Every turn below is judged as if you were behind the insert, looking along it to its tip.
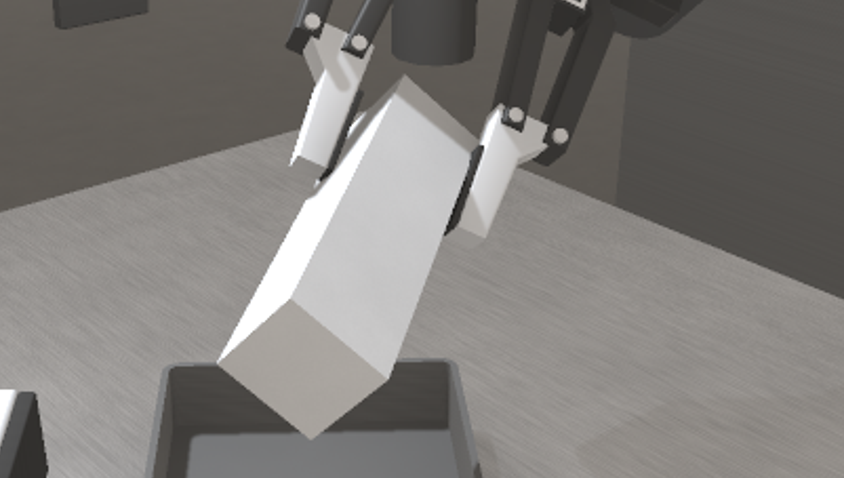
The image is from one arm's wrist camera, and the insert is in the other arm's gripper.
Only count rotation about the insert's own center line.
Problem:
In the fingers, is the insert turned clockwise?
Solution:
no
